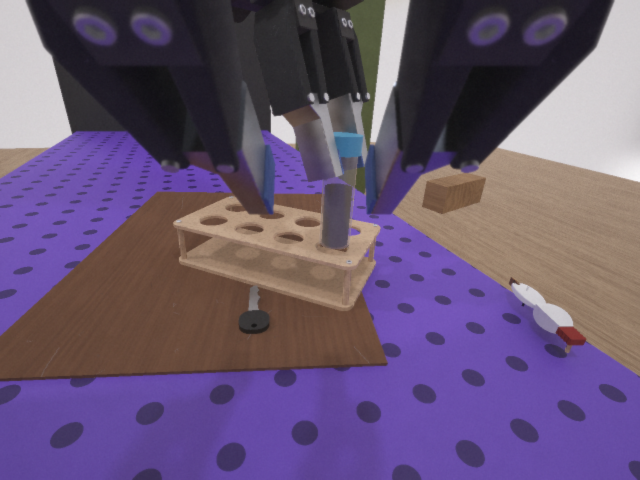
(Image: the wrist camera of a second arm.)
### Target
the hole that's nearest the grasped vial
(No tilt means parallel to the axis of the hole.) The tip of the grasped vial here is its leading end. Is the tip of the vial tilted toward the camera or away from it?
toward
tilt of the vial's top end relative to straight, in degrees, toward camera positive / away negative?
-2°
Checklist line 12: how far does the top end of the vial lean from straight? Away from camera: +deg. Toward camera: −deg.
2°
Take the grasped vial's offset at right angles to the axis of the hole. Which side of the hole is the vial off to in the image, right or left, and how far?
Right, 1.7 mm
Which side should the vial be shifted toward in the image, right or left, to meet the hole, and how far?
Left, 1.7 mm
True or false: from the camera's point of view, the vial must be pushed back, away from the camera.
True
